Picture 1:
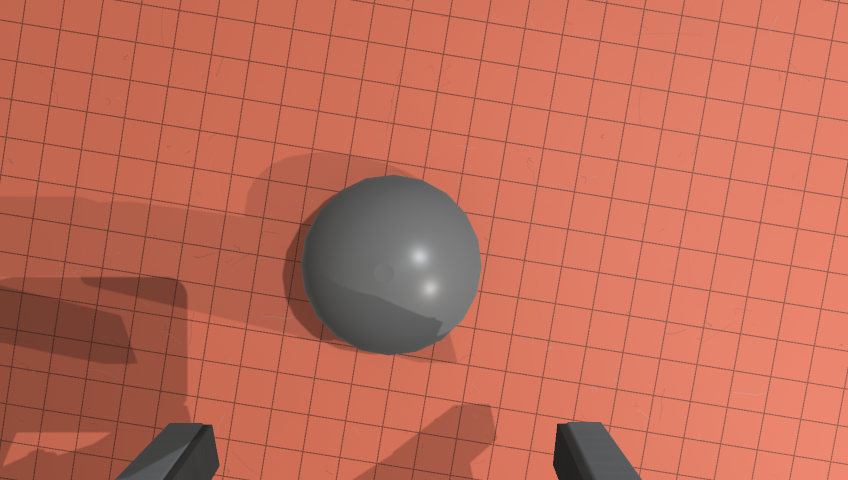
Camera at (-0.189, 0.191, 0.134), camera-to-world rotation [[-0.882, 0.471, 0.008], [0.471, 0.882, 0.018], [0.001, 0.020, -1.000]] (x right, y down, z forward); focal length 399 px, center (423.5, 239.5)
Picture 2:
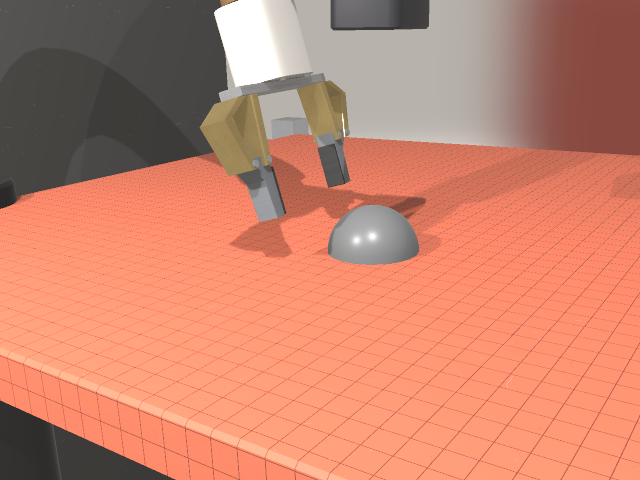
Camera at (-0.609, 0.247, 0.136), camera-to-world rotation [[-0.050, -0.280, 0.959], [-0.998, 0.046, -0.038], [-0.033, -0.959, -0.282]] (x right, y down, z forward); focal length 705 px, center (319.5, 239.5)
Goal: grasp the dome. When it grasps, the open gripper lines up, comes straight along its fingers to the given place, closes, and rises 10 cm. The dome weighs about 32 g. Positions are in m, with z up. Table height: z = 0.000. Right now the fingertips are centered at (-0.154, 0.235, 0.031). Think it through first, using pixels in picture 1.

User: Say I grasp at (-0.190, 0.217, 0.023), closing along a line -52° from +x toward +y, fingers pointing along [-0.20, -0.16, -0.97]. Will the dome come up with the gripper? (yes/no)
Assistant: Open fingertips: (325, 251) and (613, 376)
Their height above the table: 0.023 m
Way in: a finger hits the dome at (316, 268).
Answer: no
